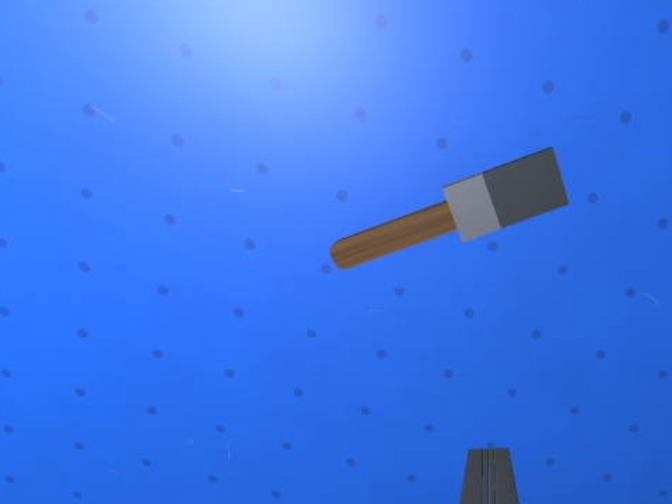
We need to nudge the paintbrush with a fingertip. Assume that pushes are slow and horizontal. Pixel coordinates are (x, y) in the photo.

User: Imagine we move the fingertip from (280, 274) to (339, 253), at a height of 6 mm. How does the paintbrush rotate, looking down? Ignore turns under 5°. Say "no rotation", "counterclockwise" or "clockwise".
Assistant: no rotation
